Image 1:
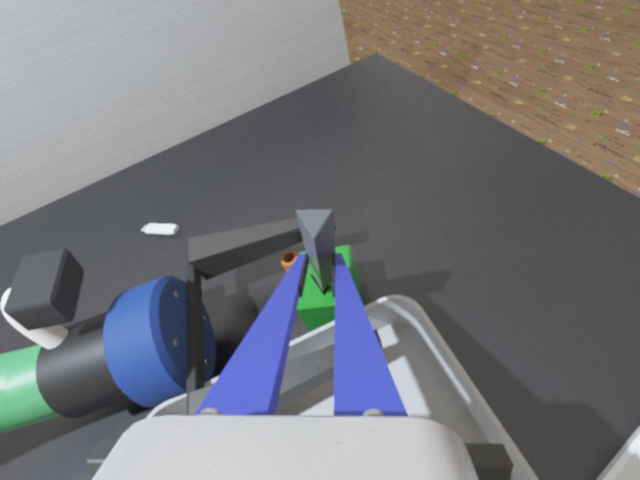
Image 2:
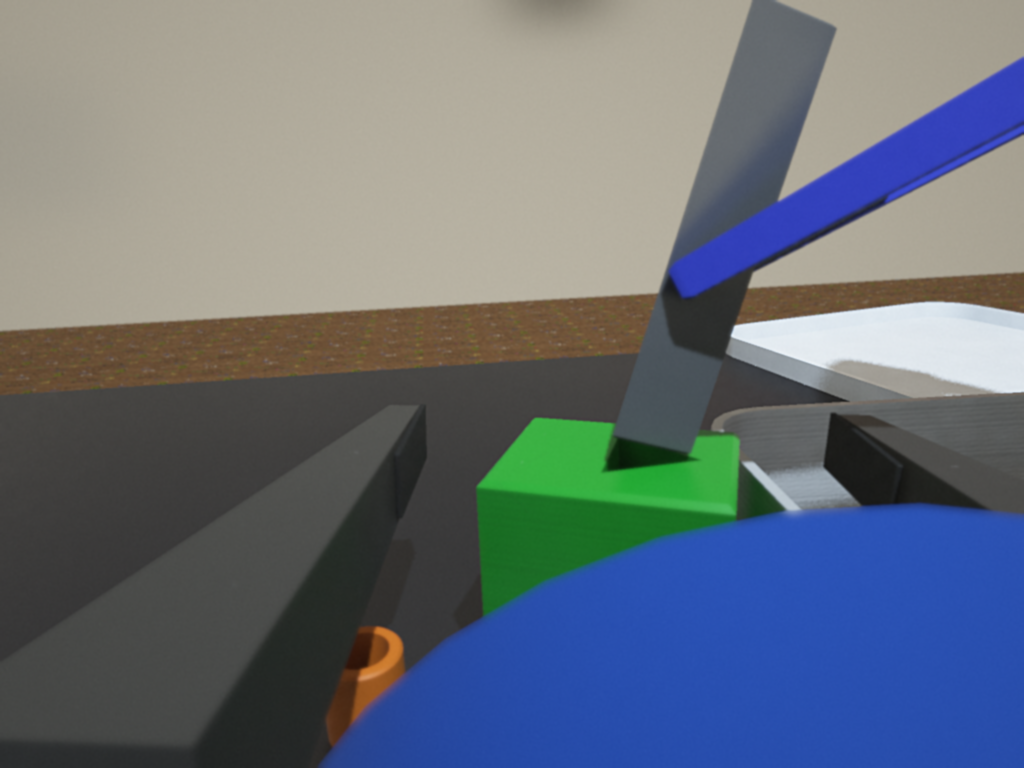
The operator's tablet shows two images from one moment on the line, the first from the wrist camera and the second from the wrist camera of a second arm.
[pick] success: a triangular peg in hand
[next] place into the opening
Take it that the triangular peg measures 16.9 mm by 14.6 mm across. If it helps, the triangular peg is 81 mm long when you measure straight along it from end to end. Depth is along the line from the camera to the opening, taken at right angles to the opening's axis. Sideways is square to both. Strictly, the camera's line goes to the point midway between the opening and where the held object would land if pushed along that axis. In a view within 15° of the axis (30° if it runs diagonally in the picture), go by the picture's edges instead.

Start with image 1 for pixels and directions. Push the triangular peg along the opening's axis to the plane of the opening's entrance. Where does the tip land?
(324, 280)
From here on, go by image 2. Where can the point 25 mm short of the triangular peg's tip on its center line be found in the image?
(682, 318)
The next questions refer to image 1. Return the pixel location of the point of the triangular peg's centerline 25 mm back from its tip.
(321, 264)
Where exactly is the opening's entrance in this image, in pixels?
(324, 280)
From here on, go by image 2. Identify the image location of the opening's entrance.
(640, 454)
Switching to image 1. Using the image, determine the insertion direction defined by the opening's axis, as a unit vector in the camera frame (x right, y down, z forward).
[0.24, 0.62, 0.75]
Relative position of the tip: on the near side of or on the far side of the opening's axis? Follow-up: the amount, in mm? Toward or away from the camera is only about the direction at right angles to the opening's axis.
0 mm
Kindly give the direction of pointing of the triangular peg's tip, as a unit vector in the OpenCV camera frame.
[0.04, 0.41, 0.91]
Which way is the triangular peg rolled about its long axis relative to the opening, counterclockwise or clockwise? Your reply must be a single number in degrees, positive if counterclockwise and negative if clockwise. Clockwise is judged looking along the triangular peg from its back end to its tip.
-2
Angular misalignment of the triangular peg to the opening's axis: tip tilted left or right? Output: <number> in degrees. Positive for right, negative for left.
-5
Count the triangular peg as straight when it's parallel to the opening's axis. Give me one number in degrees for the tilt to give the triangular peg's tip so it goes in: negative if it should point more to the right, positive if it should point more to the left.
-5°
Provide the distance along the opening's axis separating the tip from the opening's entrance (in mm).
3
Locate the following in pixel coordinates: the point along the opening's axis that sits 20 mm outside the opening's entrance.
(316, 263)
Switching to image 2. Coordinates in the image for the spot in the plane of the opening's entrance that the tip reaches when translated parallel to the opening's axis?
(642, 455)
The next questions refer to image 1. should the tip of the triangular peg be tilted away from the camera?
no
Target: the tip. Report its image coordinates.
(323, 278)
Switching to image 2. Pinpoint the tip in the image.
(642, 439)
